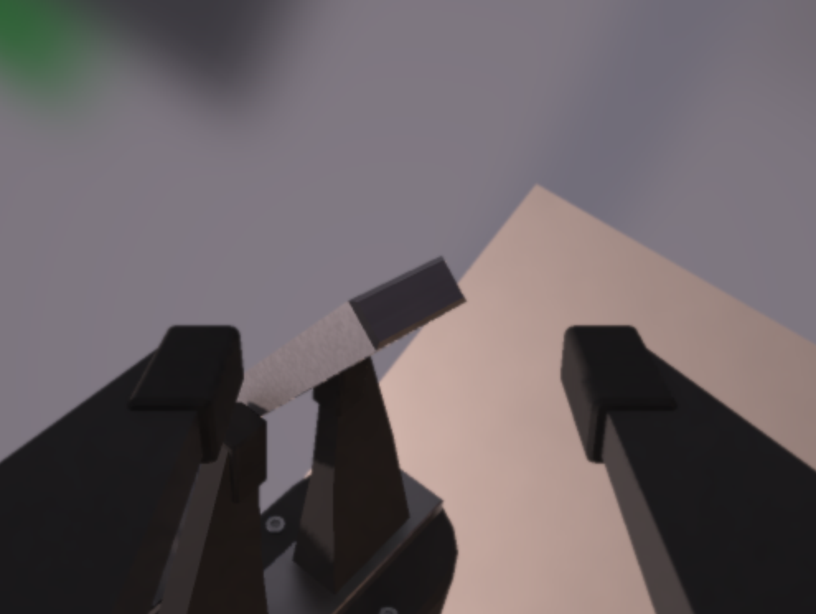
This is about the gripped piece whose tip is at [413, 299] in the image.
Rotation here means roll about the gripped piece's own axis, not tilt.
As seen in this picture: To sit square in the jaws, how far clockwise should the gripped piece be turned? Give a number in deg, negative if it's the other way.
-9
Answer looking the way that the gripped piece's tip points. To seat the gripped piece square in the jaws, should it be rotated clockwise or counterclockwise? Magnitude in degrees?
clockwise, 9°
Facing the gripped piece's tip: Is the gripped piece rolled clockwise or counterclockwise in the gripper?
clockwise
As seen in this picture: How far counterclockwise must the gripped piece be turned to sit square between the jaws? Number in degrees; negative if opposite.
9
